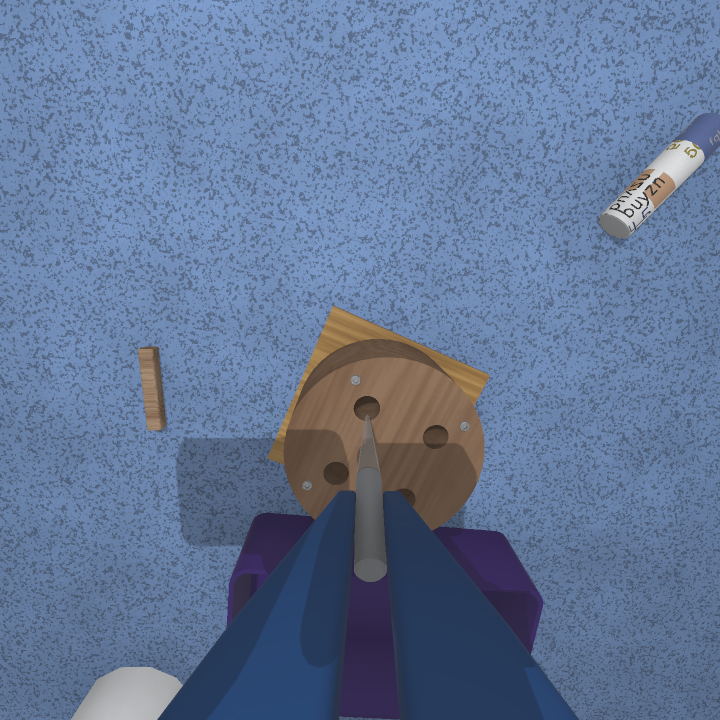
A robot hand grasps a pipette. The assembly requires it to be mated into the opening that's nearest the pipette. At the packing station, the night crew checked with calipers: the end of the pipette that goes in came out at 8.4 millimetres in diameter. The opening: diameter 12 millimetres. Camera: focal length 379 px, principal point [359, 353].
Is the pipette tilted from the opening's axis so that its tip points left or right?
right
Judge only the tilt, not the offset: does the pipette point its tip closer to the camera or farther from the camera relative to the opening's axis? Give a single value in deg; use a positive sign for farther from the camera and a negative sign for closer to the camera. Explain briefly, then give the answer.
If it were straight, the pipette would be seen about 22° from end-on
It's seen about 33° from end-on
Its tail end leans 33 - 22 = 11° farther from the camera, so its tip points closer to the camera
Answer: -11
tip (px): [367, 416]
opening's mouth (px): [366, 408]
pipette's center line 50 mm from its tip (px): [369, 503]
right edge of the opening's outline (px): [380, 406]
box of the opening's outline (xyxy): [353, 395, 380, 420]
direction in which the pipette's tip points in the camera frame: [0.01, -0.40, 0.92]
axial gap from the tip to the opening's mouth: 5.0 mm
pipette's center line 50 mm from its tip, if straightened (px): [375, 476]
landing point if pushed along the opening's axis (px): [366, 412]
